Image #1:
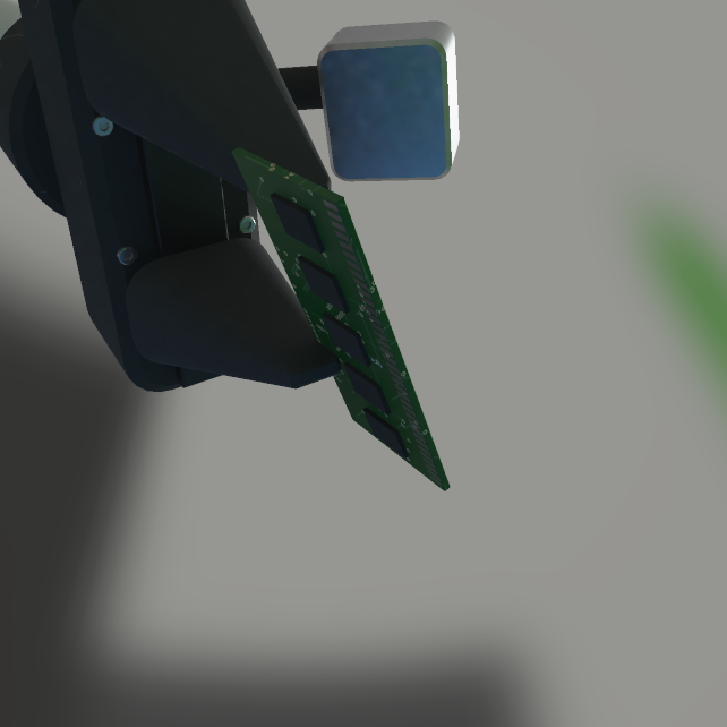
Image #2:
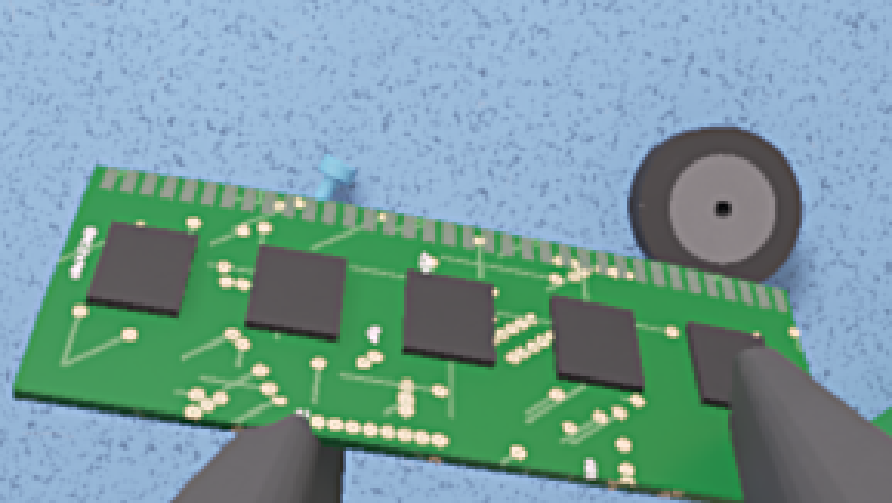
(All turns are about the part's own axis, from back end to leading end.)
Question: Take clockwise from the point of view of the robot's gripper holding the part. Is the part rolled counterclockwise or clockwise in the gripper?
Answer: clockwise
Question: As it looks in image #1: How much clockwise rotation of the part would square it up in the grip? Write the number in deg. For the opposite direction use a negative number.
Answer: 18
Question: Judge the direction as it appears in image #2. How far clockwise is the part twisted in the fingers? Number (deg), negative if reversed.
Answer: 18
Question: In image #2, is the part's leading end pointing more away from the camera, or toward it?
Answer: away
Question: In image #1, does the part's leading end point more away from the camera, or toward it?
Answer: toward
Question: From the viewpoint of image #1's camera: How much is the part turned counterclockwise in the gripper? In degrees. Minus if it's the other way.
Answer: 18
